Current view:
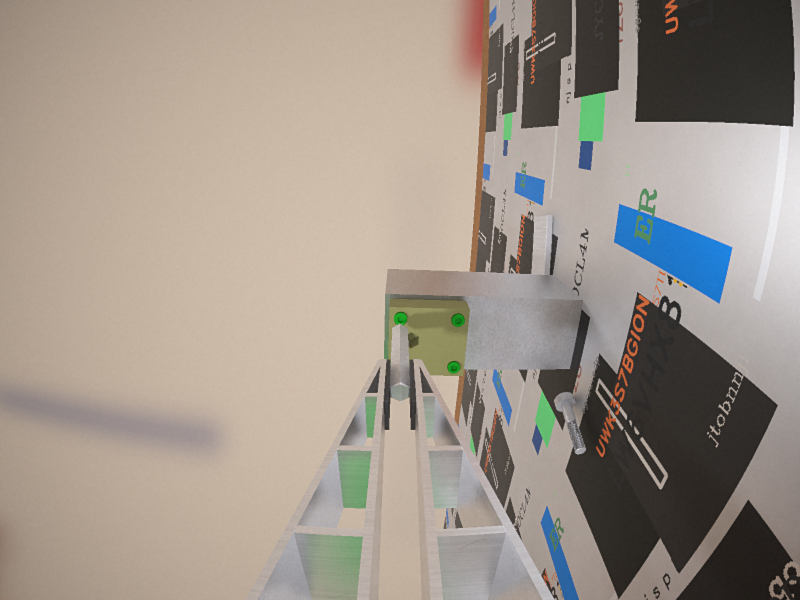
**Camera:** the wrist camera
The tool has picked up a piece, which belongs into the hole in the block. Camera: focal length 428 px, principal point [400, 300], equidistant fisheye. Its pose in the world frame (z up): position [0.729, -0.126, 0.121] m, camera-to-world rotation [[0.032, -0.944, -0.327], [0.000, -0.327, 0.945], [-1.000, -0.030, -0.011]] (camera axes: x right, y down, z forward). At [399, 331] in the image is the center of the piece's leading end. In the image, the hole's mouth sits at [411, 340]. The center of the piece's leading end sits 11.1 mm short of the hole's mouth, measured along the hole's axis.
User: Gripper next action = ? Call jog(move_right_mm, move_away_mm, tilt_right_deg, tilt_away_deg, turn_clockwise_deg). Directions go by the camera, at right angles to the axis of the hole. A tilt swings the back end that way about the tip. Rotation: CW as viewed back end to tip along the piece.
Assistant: jog(5.2, 10.1, 0, 0, 2)
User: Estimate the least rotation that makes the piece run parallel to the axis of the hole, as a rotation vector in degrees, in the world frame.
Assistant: [0, 0, 0]
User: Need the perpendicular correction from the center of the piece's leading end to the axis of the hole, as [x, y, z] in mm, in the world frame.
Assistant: [-9.8, 0.1, -5.8]
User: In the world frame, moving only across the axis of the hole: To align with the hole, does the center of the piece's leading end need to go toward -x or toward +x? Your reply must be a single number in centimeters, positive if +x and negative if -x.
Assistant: -0.98
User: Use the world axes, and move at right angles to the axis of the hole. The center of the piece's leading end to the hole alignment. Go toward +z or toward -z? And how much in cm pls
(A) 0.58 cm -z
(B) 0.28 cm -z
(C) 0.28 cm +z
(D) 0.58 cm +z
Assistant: A
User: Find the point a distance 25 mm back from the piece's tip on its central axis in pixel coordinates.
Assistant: [399, 356]
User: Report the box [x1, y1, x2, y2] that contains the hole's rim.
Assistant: [403, 333, 418, 348]
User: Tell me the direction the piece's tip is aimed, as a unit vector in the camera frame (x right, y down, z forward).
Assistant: [0.00, -0.33, 0.94]
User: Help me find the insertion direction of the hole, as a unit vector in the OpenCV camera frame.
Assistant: [0.00, -0.33, 0.94]
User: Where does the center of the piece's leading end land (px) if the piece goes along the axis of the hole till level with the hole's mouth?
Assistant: [399, 322]
